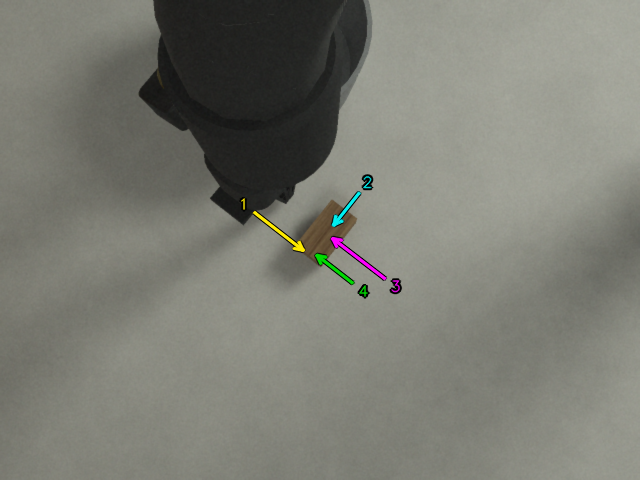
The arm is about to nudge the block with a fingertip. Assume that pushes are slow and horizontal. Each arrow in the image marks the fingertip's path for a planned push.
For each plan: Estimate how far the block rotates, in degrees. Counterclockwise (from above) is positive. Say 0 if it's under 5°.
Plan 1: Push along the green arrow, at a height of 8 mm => -20
